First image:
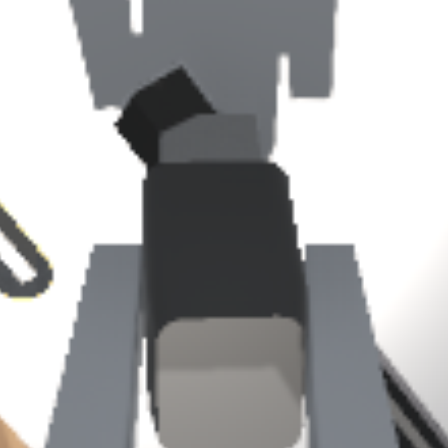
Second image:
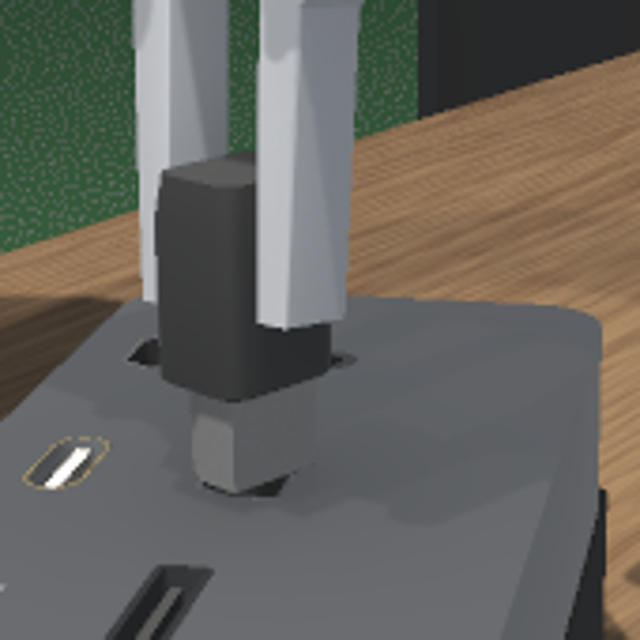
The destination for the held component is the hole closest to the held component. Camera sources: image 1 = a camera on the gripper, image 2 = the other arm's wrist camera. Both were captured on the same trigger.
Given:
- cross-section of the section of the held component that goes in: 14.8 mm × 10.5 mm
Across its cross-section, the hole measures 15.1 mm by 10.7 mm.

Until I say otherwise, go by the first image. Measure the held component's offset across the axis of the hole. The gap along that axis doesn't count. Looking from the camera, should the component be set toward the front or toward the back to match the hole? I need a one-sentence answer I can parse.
It should be set toward the front.
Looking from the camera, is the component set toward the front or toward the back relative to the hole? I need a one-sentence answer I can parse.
It is set toward the back.
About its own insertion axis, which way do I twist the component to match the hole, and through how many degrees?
Counterclockwise, through 33 degrees.
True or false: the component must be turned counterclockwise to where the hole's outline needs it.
True
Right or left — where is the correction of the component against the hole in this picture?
Left
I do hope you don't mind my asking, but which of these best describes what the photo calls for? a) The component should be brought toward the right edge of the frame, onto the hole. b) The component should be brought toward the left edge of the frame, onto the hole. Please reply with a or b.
b
